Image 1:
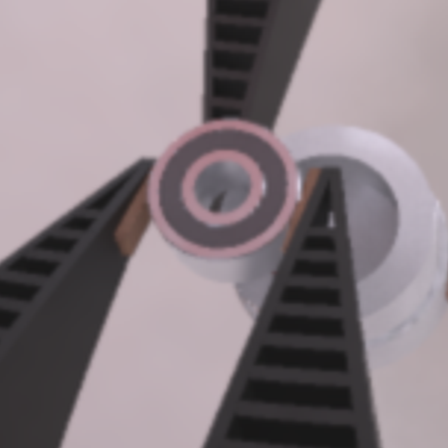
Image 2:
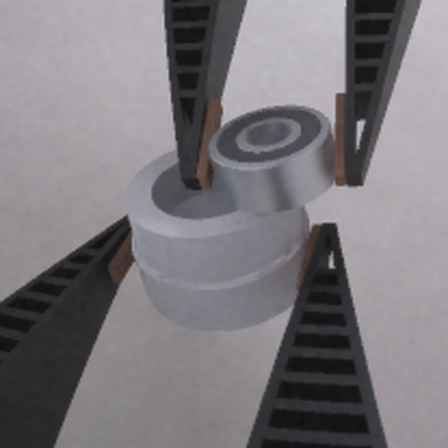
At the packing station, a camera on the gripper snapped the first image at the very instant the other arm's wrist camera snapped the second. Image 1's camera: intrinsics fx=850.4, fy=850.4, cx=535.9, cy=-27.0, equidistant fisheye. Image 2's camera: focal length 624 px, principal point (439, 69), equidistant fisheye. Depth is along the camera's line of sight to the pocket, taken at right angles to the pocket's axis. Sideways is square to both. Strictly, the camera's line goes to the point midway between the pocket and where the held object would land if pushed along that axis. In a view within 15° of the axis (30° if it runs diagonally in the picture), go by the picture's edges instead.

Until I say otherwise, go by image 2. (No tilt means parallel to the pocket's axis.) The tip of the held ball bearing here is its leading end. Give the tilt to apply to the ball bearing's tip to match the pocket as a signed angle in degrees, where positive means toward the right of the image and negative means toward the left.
-5°
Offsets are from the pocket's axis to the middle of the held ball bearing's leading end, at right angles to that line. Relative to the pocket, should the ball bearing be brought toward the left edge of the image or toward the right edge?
It should be brought toward the left edge.
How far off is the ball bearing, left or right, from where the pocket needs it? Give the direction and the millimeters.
14.6 mm right
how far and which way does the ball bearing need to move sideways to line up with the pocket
14.6 mm left
